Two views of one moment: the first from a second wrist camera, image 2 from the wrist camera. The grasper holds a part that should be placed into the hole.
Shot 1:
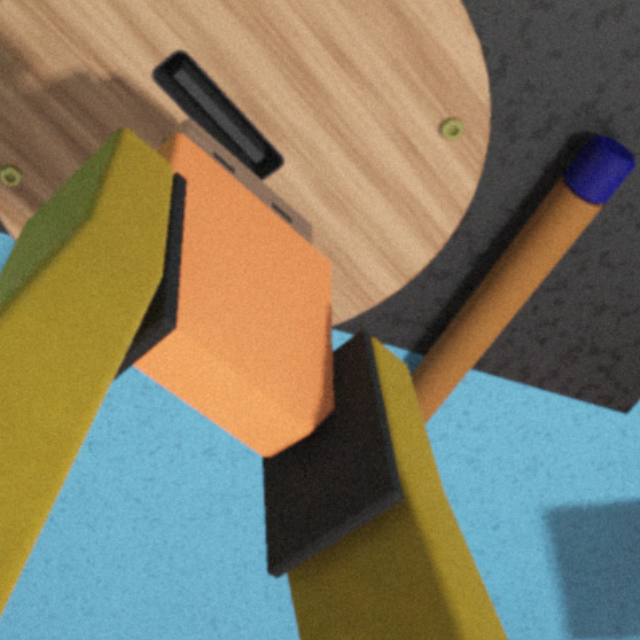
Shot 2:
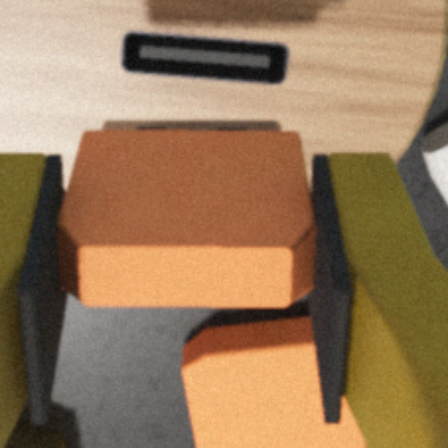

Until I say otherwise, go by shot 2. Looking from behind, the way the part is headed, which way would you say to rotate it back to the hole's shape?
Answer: Clockwise.
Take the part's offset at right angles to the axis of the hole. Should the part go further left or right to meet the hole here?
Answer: right
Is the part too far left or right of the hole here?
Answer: left
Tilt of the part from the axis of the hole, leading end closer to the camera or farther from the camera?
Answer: farther
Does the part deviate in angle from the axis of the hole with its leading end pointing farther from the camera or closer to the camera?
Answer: farther
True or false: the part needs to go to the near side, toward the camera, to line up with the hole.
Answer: True
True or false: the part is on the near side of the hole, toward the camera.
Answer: False
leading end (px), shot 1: [239, 186]
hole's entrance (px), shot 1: [220, 119]
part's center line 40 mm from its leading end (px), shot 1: [221, 345]
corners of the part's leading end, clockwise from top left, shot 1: [157, 142], [188, 115], [316, 227], [285, 250]
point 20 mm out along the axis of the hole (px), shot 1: [215, 171]
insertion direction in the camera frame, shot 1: [0.03, -0.62, 0.78]
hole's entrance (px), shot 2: [204, 58]
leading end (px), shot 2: [192, 140]
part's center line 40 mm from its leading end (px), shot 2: [186, 246]
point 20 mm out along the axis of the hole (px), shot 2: [204, 100]
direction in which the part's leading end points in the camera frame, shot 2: [0.01, -0.44, 0.90]
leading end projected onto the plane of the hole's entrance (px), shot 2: [194, 78]
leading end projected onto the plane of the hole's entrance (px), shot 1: [242, 112]
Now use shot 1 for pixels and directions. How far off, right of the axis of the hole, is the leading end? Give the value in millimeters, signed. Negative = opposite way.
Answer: +4.3
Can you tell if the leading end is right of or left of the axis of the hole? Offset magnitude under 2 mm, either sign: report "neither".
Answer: right
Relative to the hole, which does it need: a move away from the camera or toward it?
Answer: away
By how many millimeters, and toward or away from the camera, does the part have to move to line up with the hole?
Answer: 1.7 mm away from the camera.
